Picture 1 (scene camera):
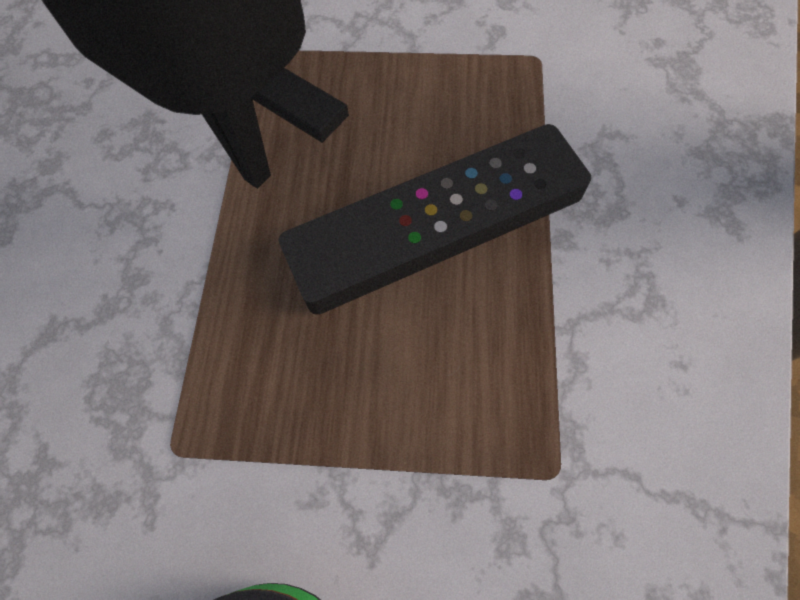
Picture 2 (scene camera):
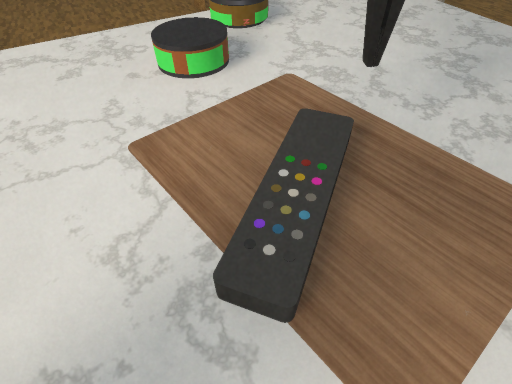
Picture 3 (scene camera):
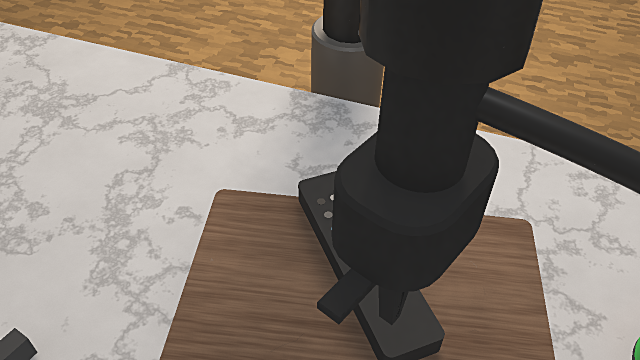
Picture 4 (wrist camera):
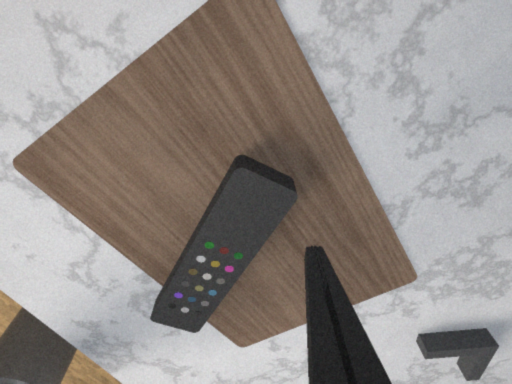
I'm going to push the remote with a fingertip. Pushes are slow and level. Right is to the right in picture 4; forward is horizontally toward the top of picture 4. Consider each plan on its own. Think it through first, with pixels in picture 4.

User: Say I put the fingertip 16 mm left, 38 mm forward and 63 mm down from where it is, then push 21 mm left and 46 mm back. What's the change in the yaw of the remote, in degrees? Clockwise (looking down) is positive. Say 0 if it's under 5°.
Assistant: Center of mass: [214, 258]
Path: [275, 139] to [244, 198]
The line of the push goes through the center of mass.
That leaves almost no lever to turn it.
Answer: 0

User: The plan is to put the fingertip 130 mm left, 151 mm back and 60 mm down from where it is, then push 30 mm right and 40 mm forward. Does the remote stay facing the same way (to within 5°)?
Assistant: Center of mass: [214, 258]
Path: [152, 323] to [177, 295]
The line of the push goes through the center of mass.
That leaves almost no lever to turn it.
Answer: Yes.
